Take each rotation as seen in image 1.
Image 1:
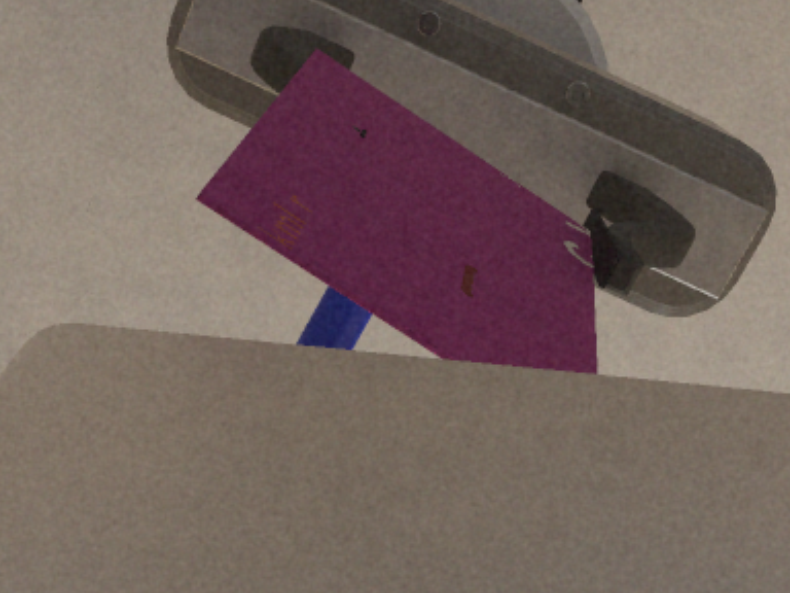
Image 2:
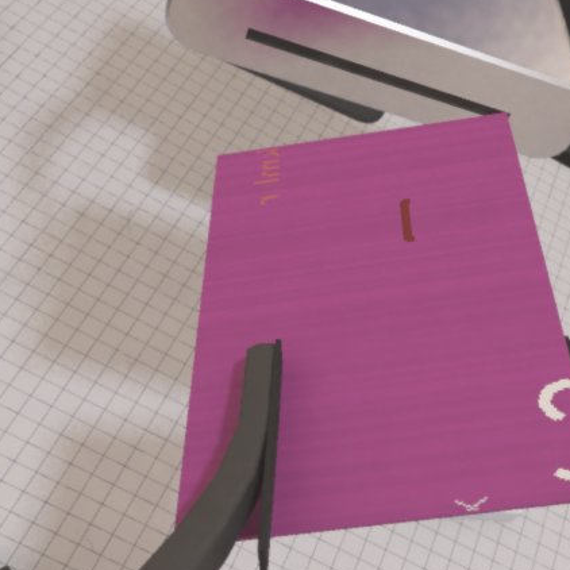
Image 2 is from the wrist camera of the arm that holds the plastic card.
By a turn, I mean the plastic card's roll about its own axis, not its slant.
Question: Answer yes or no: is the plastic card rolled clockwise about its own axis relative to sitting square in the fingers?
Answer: Yes
